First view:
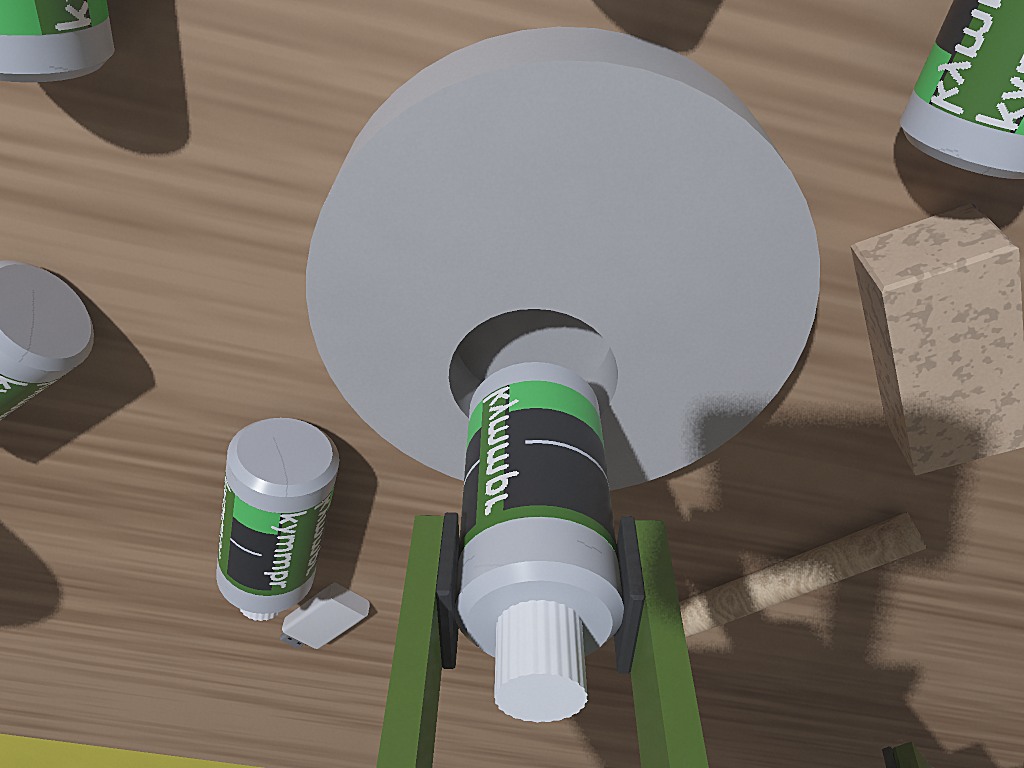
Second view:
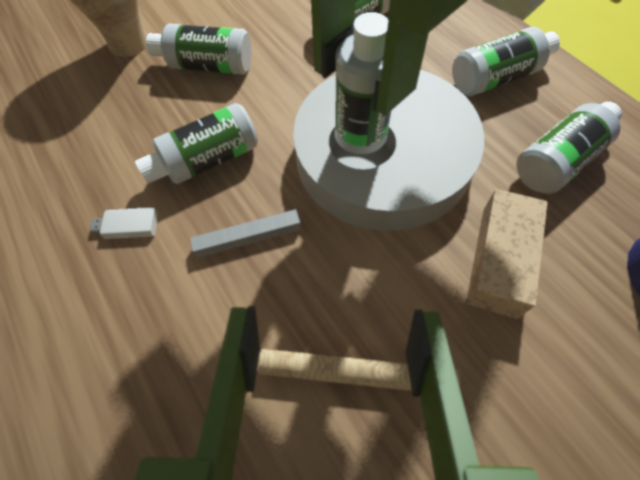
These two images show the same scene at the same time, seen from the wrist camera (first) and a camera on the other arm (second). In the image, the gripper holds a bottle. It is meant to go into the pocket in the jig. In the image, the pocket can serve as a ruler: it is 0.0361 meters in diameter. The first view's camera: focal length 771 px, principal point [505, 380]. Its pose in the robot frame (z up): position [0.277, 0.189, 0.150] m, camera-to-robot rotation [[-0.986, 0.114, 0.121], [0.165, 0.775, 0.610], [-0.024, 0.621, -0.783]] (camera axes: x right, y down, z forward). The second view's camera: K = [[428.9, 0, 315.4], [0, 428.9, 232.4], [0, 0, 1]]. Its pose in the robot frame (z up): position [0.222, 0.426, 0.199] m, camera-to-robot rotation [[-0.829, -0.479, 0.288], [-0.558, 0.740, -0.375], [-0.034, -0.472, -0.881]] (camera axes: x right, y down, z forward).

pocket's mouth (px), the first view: [533, 379]
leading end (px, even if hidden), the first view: [533, 407]
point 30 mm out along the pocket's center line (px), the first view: [533, 481]
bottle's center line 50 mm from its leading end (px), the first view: [538, 612]
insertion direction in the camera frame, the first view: [0.02, -0.62, 0.78]
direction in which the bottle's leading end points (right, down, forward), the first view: [0.01, -0.62, 0.78]
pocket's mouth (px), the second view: [362, 141]
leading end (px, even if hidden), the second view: [360, 135]
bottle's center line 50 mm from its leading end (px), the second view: [368, 55]
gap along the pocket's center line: 6.4 mm
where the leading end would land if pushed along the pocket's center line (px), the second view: [359, 144]
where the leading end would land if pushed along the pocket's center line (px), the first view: [533, 388]

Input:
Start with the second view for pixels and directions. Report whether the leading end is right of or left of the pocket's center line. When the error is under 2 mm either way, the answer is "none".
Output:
none

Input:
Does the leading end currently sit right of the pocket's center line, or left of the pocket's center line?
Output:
left

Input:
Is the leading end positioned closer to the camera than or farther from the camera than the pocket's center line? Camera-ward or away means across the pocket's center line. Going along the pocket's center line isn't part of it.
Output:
closer

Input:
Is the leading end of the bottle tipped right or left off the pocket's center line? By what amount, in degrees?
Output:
0 deg
